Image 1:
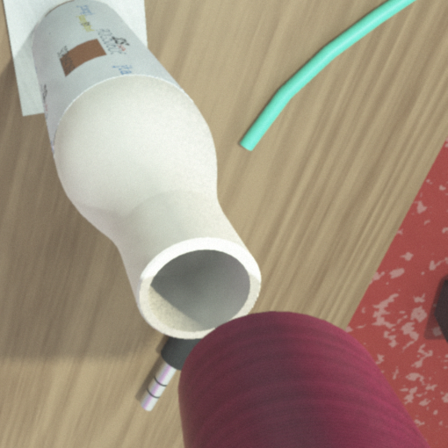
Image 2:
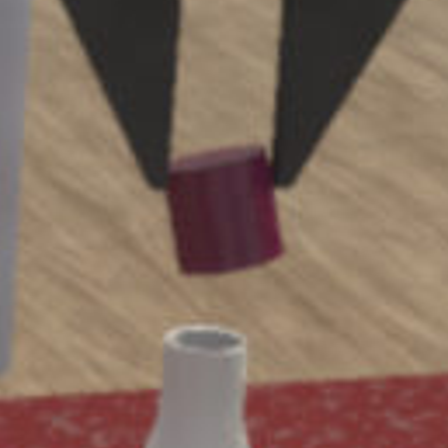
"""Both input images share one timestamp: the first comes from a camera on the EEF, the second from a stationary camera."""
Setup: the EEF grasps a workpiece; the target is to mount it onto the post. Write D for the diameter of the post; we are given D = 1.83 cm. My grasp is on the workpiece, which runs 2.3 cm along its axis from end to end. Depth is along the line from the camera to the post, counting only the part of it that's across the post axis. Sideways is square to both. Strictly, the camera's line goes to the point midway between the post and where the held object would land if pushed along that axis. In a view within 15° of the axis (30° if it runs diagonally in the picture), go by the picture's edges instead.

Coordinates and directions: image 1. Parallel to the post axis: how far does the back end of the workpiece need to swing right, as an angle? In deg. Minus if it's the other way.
6
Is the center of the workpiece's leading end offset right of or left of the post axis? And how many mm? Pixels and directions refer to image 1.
2.9 mm right
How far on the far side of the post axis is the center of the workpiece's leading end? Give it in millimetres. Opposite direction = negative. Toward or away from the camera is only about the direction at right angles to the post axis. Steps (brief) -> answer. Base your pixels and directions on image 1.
Image 1: leading end at [278, 397], post at [199, 291]
Image 2: leading end at [231, 262], post at [206, 339]
Let g be the gap along the axis, d the offset away from image 1's camera, and s the offset to the right in image 1
s ≈ 2.9 mm
In image 1 it looks 14.2 mm out along the axis: 0.68 g + 0.74 d - 0.02 s = 14.2
In image 2 it looks 16.9 mm out along the axis: 0.95 g - 0.21 d + 0.22 s = 16.9
Solving: g = 17.8 mm, d = 2.9 mm
=> 2.9
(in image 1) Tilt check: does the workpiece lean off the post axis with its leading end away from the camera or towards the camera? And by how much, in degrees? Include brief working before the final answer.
If it were straight, the workpiece would be seen about 52° from end-on
It's seen about 38° from end-on
Its back end leans 52 - 38 = 14° towards the camera, so its leading end points away from the camera
=> 14° away
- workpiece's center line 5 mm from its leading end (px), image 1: [288, 427]
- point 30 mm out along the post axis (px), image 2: [216, 205]
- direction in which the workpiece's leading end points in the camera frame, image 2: [0.20, 0.94, 0.28]
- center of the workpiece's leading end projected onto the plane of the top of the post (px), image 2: [226, 341]
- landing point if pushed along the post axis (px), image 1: [225, 299]
